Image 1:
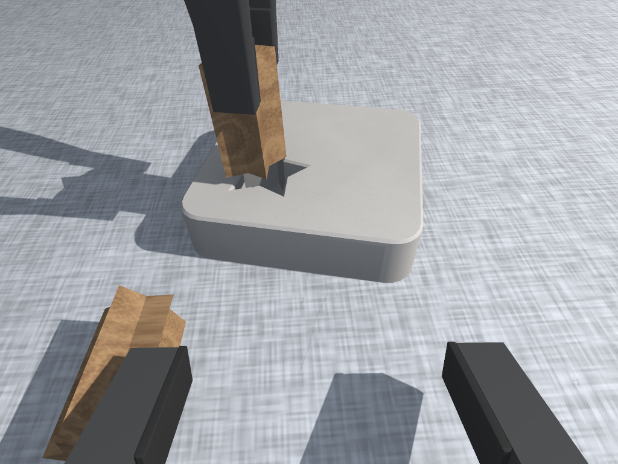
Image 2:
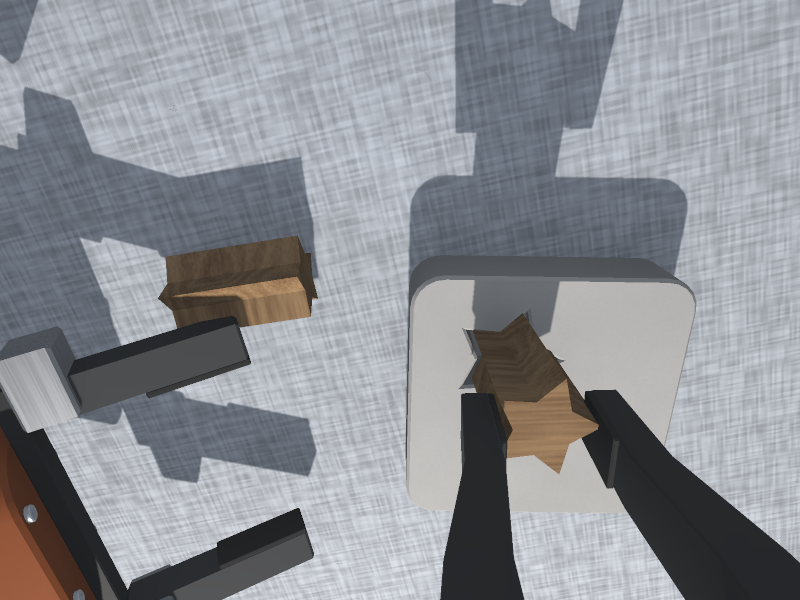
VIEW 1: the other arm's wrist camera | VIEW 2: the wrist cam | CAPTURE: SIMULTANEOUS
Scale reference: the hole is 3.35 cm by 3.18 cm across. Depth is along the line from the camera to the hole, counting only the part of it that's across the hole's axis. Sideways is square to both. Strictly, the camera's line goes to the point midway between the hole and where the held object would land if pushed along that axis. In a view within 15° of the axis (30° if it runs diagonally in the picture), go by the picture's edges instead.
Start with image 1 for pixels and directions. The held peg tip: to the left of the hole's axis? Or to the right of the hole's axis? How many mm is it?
Left, 5 mm
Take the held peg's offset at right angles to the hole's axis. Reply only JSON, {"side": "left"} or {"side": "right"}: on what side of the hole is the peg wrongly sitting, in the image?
{"side": "left"}
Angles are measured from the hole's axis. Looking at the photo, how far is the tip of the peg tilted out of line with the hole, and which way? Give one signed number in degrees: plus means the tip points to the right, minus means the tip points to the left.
2°
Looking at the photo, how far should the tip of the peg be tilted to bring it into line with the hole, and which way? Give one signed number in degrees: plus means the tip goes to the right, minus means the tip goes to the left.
-2°
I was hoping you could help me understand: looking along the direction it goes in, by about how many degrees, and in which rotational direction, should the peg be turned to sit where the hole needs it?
3° clockwise
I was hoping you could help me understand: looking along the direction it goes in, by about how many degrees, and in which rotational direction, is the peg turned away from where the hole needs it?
3° counterclockwise
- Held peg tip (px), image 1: (252, 161)
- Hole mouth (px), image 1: (265, 169)
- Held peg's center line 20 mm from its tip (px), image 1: (245, 117)
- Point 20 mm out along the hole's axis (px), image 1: (261, 127)
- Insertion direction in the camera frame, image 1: [0.02, 0.70, 0.72]
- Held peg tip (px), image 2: (507, 352)
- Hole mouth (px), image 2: (507, 359)
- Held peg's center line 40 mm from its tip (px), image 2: (540, 419)
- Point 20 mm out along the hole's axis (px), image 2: (519, 391)
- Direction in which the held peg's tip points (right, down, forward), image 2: [-0.02, -0.32, 0.95]
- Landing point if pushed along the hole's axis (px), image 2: (504, 346)
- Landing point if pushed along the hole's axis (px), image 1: (254, 170)
